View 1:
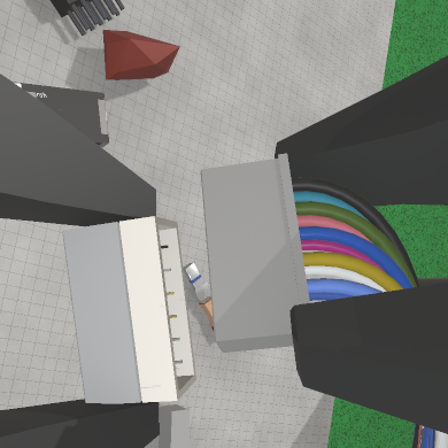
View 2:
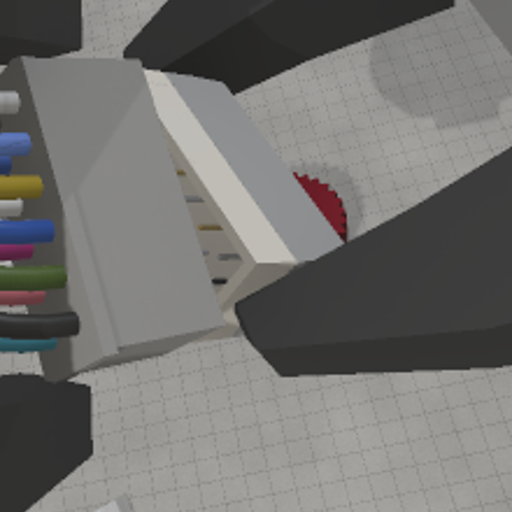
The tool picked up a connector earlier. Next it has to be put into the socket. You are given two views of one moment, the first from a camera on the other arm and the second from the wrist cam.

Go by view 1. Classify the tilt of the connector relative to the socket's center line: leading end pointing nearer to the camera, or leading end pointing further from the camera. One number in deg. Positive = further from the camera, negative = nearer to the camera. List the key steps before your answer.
Leading end at [211, 262]
10 mm back along its center line: [255, 256]
If it were straight, that would be at [255, 256]
The difference has a component of 0.7 px further from the camera
At about 0.55 px/mm, that's 0.7 / 0.55 = 1.3 mm
Its rear end leans asin(1.3 / 10) = 7° that way, so its leading end points nearer to the camera
Answer: -7
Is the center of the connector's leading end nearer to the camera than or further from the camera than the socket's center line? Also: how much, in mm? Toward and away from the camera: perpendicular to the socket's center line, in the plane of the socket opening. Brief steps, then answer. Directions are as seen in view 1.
View 1: leading end at [211, 262], socket at [177, 305]
View 2: leading end at [153, 206], socket at [155, 197]
Let g be the gap along the axis, d the offset away from view 1's camera, and s the offset downward in view 1
s ≈ -9.2 mm
In view 1 it looks 8.5 mm out along the axis: 0.96 g + 0.29 d + 0.01 s = 8.5
In view 2 it looks 1.2 mm across the axis (down is positive): 0.67 d - 0.74 s = 1.2
Solving: g = 11.5 mm, d = -8.4 mm
Answer: nearer, 8.4 mm
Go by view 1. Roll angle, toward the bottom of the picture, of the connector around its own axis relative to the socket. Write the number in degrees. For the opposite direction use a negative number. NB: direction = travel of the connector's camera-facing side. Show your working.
Across its leading end, its midline runs from [204, 186] to [218, 347]
Matched to the socket, that would run from [200, 175] to [221, 347]
So it's rolled about 20° toward the top of the picture
Answer: -20
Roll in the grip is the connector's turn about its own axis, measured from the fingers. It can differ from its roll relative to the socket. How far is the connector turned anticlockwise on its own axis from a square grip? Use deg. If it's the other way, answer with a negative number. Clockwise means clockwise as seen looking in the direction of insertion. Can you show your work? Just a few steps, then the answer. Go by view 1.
Across its leading end, its midline runs from [204, 186] to [218, 347]
Square in the fingers, that would run from [208, 204] to [214, 335]
So it's rolled about 21° anticlockwise
Answer: 21
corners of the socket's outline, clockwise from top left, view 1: [157, 224], [176, 228], [194, 375], [178, 391]
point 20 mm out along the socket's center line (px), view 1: [257, 297]
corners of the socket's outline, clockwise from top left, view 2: [124, 80], [244, 262], [190, 327], [83, 145]
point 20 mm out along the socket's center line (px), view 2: [53, 195]
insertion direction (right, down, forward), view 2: [0.74, 0.04, 0.67]
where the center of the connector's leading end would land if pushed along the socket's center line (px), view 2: [211, 206]
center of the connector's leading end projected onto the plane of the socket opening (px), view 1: [162, 268]
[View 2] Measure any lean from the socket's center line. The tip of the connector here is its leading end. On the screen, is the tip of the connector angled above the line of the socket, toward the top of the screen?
Yes
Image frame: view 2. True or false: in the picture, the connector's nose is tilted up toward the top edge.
True
